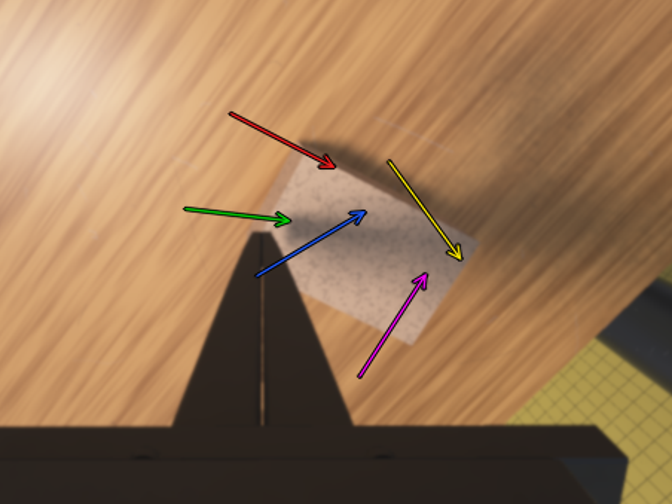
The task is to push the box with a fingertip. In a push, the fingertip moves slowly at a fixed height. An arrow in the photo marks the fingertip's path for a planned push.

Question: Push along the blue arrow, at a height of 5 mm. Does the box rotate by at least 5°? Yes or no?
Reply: Yes
